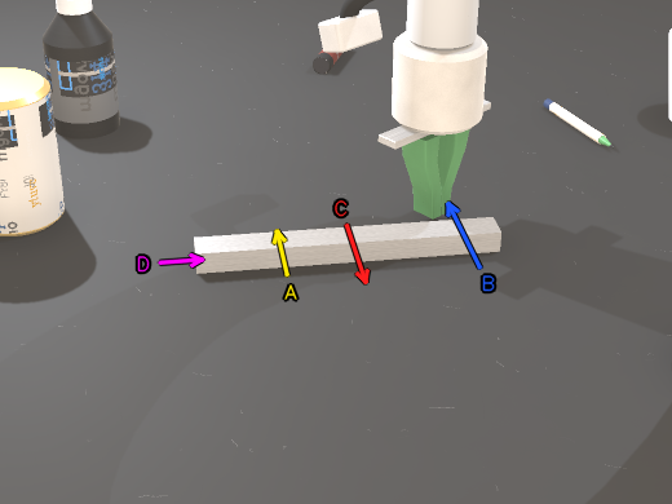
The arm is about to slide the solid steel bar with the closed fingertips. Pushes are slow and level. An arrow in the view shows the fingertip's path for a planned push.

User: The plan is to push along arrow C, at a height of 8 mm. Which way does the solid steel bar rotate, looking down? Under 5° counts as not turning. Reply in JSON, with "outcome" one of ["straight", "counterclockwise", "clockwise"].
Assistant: {"outcome": "clockwise"}
